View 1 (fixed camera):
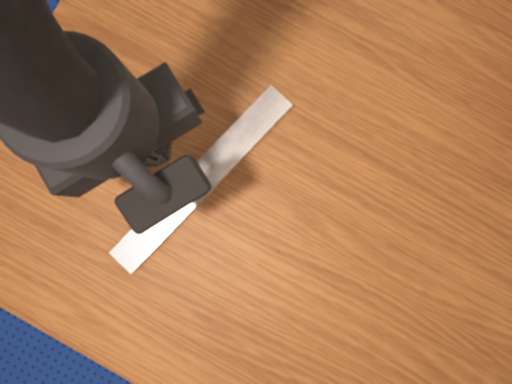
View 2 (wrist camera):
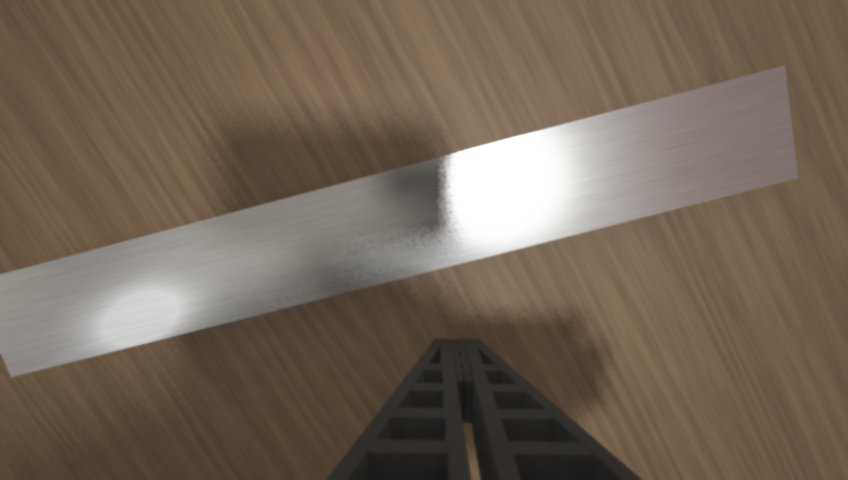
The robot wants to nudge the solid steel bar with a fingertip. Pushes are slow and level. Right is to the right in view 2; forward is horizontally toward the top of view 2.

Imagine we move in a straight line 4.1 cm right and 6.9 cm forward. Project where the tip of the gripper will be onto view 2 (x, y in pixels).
(592, 142)

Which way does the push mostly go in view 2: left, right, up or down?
up

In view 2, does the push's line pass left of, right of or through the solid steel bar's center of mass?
Right of it

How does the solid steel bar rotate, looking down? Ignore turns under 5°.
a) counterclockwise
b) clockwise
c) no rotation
a
